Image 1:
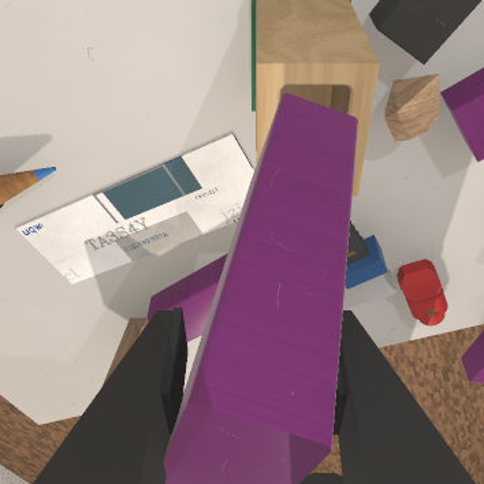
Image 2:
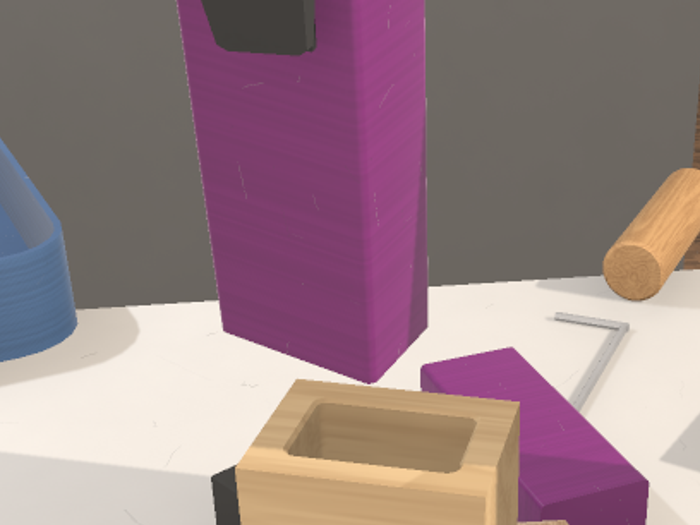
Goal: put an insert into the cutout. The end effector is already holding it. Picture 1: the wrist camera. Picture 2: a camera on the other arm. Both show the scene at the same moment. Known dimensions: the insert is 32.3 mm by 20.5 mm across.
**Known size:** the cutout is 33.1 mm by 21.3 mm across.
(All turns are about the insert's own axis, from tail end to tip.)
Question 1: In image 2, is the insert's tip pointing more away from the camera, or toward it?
away
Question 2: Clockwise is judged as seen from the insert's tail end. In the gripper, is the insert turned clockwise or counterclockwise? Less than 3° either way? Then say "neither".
clockwise
